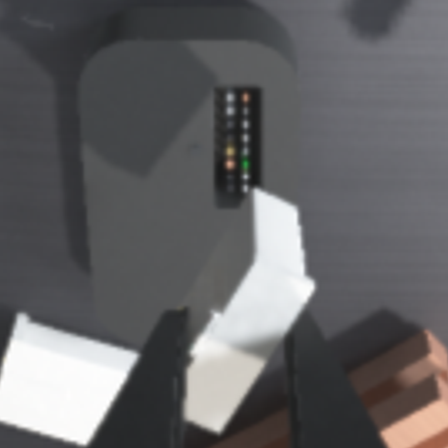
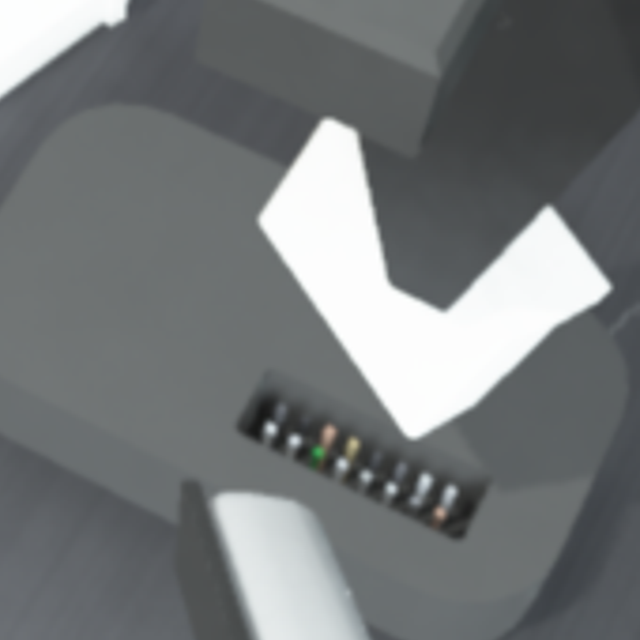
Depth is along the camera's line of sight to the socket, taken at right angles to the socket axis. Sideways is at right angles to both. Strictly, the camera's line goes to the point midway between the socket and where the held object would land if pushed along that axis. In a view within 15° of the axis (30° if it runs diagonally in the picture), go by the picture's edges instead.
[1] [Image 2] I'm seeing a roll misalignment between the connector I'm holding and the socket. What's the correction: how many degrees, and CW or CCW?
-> 28° CCW

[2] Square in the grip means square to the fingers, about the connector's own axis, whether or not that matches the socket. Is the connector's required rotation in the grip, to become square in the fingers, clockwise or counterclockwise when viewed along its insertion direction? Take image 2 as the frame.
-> Counterclockwise

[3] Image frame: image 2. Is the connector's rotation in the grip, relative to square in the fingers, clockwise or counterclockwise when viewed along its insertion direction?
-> Clockwise

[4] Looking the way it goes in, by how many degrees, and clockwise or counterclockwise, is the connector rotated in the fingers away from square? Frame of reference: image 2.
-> It's rotated 28° clockwise away from square.

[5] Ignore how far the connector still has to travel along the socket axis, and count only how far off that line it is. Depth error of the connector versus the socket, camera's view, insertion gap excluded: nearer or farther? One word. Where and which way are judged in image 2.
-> farther

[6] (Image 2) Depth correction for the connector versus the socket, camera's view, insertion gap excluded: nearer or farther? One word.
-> nearer

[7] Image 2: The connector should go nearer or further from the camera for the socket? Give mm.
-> Nearer, 1 mm.

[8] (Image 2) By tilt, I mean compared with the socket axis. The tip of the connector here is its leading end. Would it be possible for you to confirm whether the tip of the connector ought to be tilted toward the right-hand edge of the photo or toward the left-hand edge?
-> It ought to be tilted toward the right-hand edge.

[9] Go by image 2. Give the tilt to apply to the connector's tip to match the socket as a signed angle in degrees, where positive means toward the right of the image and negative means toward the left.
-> +11°

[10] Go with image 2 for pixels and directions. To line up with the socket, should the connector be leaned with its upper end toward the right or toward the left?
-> Its upper end should be leaned toward the left.

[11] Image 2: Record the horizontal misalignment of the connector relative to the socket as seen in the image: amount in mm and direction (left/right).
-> 4 mm left
